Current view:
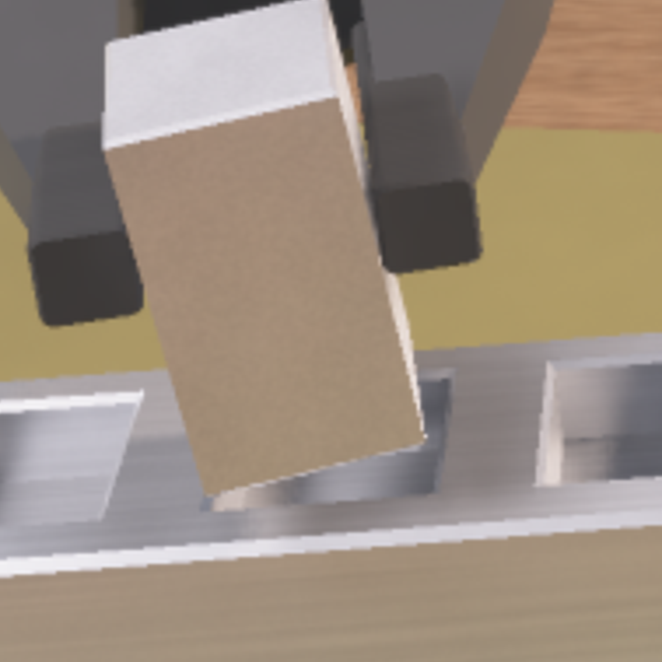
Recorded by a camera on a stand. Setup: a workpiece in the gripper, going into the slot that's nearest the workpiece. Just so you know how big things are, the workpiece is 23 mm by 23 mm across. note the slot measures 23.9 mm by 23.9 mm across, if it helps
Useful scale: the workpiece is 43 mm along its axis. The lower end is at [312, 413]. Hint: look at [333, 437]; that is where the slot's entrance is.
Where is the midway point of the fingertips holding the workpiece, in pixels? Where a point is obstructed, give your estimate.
[259, 252]
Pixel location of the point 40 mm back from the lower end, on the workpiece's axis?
[224, 92]
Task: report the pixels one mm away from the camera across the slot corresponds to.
4.8
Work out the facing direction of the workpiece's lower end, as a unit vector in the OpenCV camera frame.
[0.13, 0.89, 0.44]
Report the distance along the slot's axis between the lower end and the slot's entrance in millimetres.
8.6 mm
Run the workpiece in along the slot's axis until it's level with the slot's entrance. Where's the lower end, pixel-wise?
[322, 481]
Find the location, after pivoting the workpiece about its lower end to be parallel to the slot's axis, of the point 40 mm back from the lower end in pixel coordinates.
[261, 80]
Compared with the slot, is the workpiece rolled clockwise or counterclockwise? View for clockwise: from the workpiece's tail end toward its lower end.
Counterclockwise
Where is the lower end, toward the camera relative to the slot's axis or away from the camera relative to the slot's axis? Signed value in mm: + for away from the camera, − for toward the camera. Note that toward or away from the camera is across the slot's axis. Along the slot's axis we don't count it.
-8.5
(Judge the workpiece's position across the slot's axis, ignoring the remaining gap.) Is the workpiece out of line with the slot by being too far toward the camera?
Yes
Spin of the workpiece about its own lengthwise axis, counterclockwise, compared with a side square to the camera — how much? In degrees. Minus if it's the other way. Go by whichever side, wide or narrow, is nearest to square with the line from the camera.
-5.3
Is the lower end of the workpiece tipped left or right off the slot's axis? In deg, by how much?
Right, 5.4°
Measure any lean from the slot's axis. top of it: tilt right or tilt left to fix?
right
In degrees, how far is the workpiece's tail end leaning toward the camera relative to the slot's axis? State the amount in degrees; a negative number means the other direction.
+1.4
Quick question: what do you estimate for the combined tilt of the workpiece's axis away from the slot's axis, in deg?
5.6°
